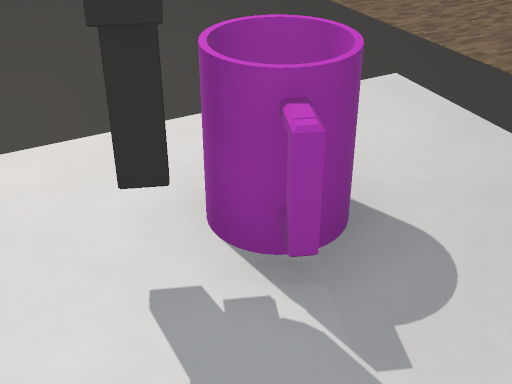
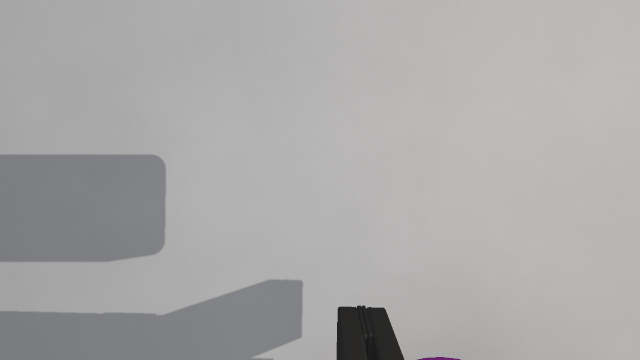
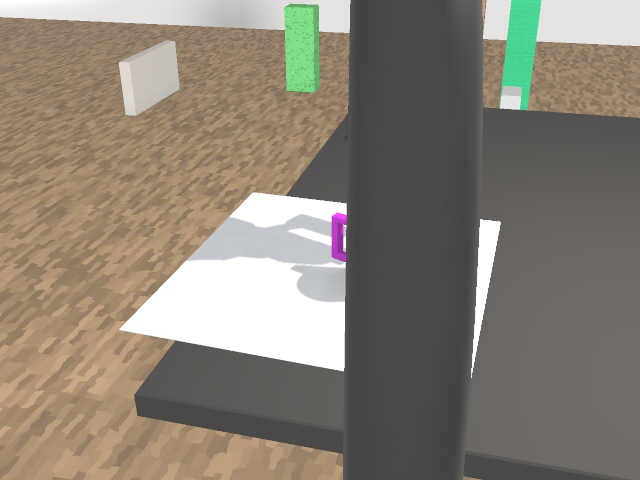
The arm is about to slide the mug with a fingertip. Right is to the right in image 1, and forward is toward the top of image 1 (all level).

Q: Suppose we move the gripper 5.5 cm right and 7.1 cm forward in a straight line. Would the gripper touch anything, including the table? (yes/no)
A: yes
